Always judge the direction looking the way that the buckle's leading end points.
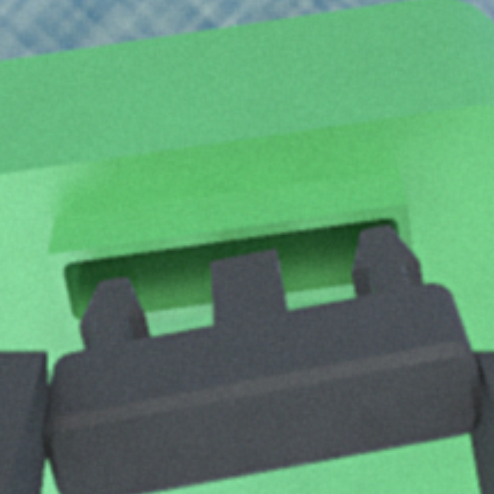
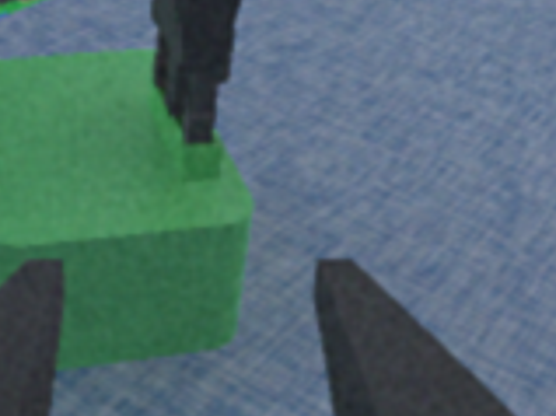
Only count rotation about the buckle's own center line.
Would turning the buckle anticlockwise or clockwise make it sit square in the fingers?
clockwise
